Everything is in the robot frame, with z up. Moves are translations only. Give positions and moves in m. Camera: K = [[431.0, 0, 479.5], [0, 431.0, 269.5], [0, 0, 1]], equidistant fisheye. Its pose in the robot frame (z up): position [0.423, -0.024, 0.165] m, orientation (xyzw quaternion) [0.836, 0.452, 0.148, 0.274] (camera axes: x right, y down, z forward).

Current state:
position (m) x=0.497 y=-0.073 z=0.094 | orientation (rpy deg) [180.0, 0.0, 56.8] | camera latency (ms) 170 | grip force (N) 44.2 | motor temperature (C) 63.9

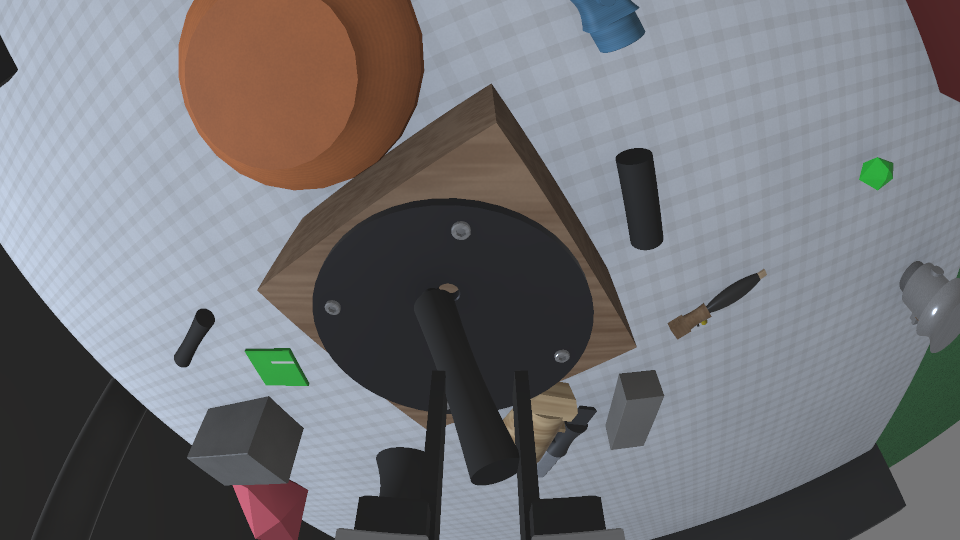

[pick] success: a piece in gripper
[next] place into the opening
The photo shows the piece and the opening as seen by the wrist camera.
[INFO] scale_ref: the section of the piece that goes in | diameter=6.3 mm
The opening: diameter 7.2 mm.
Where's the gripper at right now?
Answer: x=0.497 y=-0.073 z=0.094

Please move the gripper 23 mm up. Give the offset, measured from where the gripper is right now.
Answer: x=0.000 y=0.000 z=0.023
